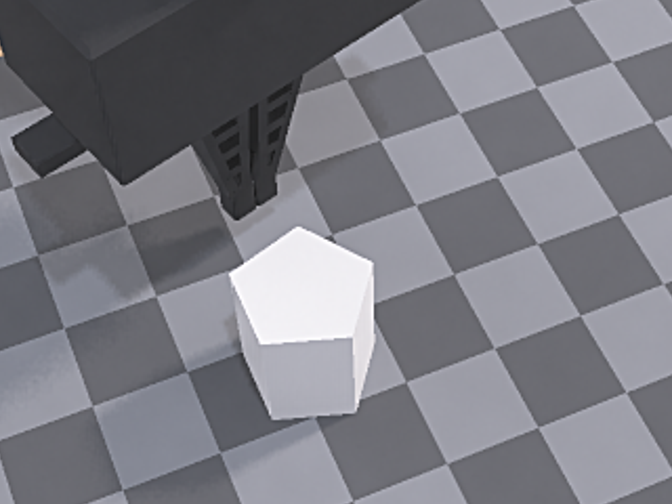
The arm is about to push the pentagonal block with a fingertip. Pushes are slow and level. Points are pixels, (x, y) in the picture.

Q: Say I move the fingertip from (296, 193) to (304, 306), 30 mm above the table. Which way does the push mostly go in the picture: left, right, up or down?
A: down

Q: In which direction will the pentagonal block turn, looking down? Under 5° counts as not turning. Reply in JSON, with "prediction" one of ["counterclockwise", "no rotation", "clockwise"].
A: {"prediction": "no rotation"}
